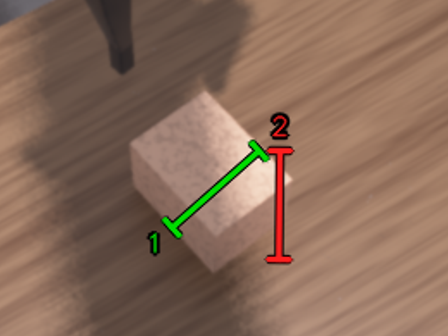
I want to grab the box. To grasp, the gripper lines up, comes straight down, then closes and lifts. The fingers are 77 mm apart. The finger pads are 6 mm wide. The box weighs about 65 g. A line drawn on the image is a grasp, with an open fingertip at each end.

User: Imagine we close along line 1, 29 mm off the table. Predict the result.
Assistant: It's held firmly, and lifts cleanly.
